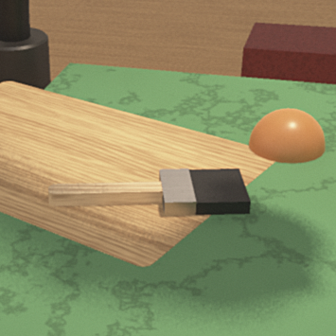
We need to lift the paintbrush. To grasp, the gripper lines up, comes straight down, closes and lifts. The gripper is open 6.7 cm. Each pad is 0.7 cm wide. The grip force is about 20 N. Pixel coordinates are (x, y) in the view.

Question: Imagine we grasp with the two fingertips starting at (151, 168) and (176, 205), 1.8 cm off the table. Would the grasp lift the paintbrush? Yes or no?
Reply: No
